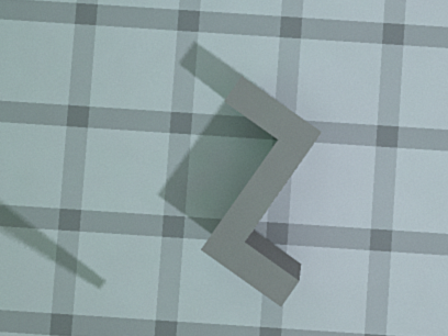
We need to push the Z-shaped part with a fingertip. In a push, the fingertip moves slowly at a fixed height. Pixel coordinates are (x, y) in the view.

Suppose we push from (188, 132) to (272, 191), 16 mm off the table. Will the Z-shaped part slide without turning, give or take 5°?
Yes.
